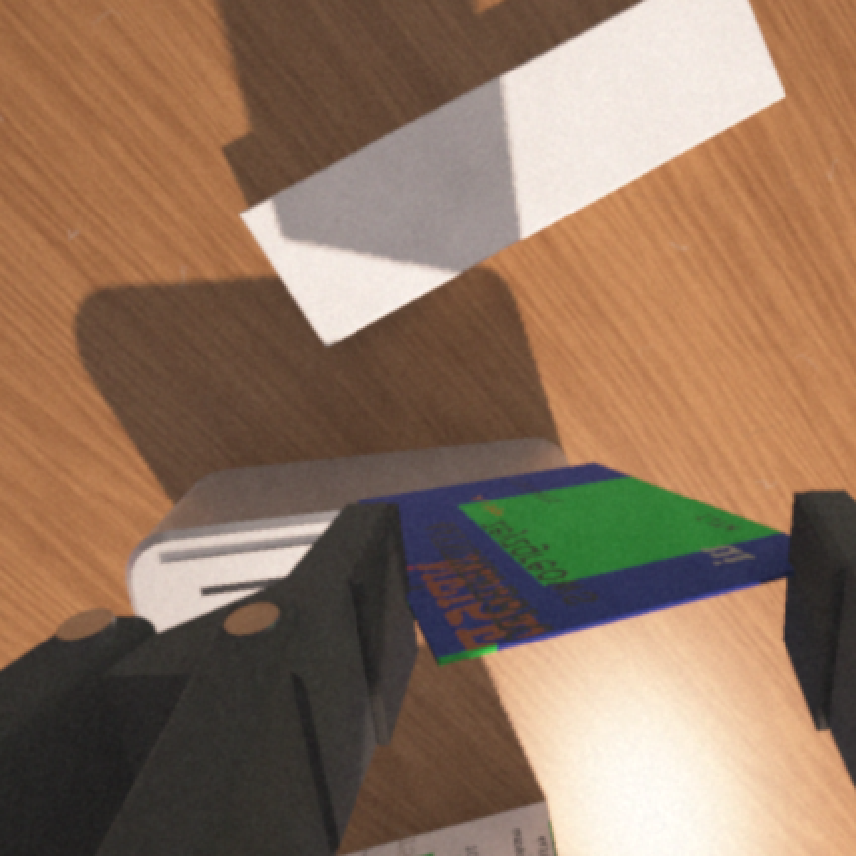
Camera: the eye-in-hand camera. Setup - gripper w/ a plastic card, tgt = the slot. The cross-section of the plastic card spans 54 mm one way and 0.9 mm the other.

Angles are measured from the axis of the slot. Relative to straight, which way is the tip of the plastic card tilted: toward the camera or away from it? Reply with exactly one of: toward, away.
away
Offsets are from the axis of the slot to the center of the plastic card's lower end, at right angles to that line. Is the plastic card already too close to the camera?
Yes
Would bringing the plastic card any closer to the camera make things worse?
Yes
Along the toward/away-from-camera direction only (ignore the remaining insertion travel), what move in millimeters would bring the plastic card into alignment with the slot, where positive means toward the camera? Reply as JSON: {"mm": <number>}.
{"mm": -27}
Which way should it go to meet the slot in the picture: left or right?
Left
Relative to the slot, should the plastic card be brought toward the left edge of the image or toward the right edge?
It should be brought toward the left edge.
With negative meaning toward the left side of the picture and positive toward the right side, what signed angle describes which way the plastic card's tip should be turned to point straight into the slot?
+10.1°
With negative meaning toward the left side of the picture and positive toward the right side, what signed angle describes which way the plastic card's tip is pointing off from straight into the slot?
-10.1°
